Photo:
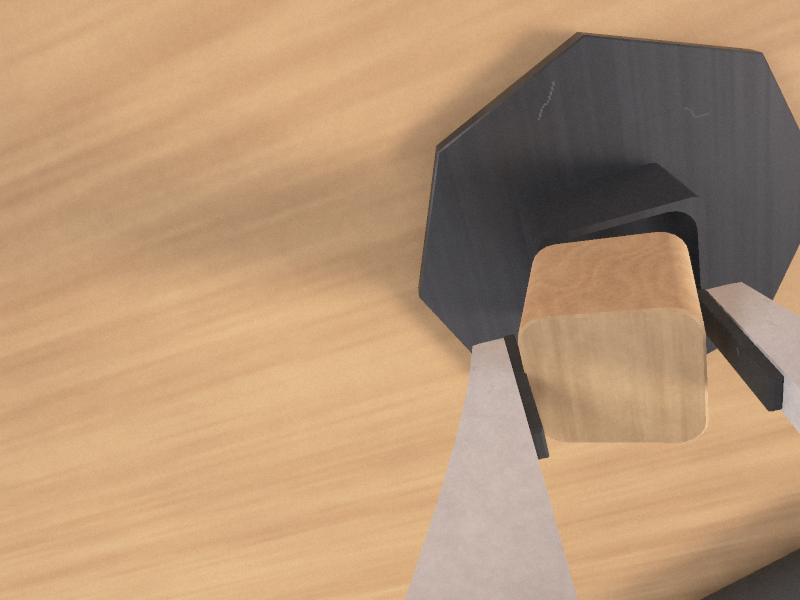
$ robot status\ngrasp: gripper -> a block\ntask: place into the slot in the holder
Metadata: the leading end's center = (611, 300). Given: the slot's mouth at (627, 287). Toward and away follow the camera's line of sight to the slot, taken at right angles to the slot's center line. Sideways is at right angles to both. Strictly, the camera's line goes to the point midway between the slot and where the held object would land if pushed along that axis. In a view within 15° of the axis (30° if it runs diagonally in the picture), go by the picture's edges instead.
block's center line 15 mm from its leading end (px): (612, 357)
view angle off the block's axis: 33°
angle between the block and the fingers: 17°
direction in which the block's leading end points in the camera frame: [0.28, -0.56, 0.78]
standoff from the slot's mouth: 0.44 cm
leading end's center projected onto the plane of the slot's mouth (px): (603, 286)
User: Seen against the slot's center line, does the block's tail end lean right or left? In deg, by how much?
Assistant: 16° left
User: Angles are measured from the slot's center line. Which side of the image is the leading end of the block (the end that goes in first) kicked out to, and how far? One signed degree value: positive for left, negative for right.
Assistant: -16°
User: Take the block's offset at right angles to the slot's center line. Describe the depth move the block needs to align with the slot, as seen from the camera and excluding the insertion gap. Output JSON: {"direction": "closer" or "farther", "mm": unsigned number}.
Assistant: {"direction": "farther", "mm": 2.5}
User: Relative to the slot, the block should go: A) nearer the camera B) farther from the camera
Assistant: B
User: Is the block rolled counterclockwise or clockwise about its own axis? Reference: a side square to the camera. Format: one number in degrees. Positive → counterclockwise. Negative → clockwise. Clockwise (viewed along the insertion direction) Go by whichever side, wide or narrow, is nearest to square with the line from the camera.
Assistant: +5
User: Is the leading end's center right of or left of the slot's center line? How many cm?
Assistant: 0.32 cm left
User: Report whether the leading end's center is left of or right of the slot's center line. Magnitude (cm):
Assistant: 0.32 cm left
